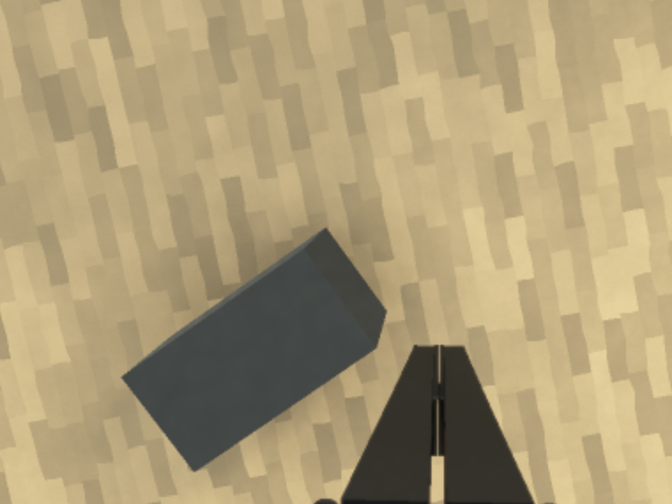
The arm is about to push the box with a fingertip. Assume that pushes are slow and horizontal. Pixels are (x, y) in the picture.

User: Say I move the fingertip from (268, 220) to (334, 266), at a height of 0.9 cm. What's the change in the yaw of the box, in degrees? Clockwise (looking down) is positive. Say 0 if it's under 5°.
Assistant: 27
